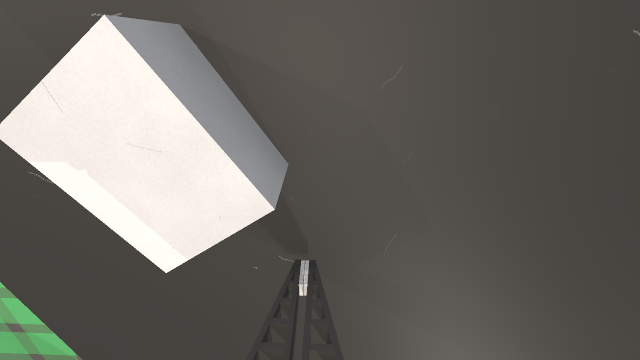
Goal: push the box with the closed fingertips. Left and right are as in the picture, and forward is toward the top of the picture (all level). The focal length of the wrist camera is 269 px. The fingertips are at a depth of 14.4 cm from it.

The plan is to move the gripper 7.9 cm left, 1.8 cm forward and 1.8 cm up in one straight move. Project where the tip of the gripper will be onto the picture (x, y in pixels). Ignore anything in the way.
(127, 262)

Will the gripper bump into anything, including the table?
No.

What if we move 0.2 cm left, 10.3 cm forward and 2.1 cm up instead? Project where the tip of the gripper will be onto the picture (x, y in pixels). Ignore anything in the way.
(285, 54)
